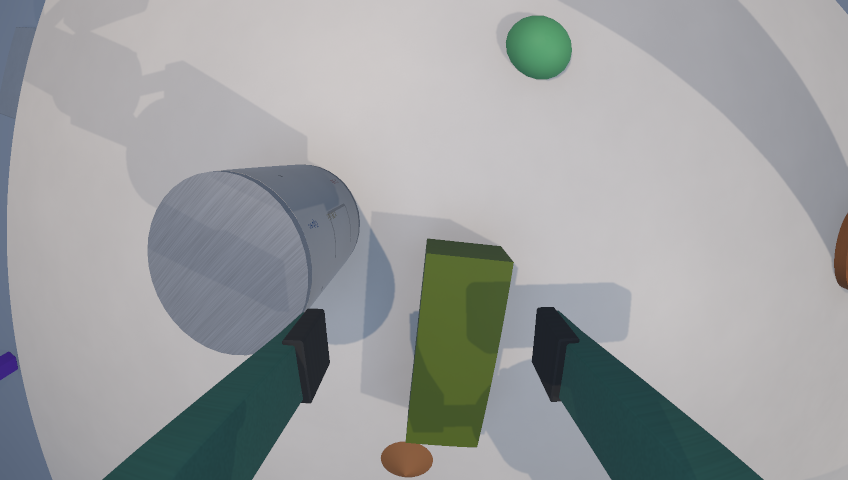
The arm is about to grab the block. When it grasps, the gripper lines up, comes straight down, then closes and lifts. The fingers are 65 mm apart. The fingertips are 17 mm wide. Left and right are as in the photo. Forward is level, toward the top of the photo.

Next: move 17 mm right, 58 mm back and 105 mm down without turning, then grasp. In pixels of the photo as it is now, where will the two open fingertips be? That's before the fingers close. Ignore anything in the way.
(404, 348) and (510, 346)

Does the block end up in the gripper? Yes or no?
Yes

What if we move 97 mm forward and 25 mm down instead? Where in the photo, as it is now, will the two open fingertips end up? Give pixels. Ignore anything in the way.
(338, 43) and (523, 42)

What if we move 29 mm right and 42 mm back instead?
(419, 441) and (593, 429)
